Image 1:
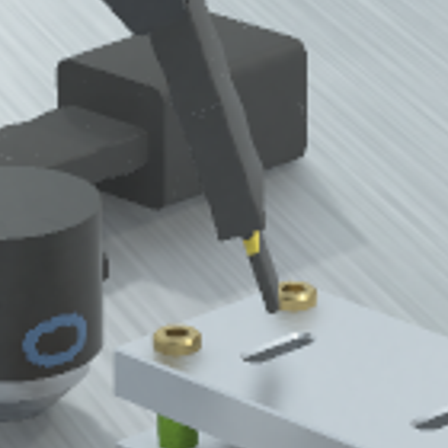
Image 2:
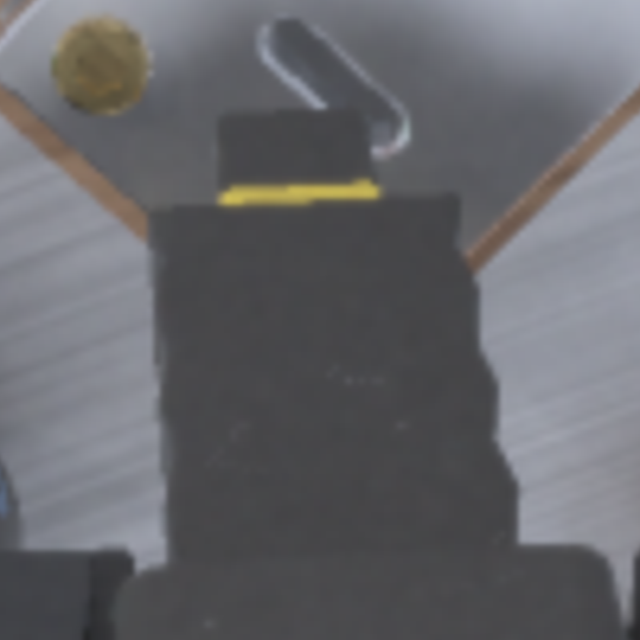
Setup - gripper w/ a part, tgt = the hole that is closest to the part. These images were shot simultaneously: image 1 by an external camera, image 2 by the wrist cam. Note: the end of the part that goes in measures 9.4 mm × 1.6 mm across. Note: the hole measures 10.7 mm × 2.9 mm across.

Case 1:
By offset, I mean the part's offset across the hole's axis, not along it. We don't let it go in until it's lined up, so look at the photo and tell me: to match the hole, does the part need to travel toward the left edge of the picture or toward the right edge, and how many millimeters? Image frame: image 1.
Toward the right edge, 0.6 mm
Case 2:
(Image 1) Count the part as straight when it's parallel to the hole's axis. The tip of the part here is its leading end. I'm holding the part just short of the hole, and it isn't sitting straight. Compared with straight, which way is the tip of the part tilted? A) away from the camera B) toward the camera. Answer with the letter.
A
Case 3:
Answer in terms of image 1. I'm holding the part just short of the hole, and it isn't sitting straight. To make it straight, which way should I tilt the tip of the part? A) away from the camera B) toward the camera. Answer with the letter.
B
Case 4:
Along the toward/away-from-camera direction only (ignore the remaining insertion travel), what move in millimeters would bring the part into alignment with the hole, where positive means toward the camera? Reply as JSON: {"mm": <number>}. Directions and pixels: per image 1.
{"mm": 2.8}
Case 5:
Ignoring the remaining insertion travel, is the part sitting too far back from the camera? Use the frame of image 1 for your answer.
Yes.
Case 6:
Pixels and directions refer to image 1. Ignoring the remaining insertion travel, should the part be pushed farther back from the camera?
No.
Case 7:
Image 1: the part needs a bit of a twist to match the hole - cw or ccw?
cw
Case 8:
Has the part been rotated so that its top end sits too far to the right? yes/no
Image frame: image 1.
no
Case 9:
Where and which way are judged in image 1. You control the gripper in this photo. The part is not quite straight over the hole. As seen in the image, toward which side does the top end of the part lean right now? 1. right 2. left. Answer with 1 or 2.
2
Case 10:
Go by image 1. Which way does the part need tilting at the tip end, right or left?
Left
